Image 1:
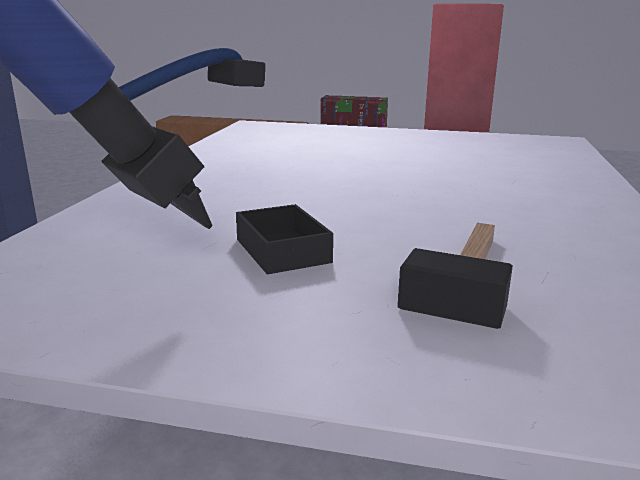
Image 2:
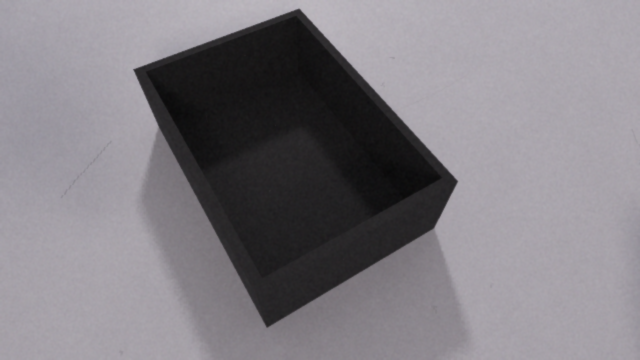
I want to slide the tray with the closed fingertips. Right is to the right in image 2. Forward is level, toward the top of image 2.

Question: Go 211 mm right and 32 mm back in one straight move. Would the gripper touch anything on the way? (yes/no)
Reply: no
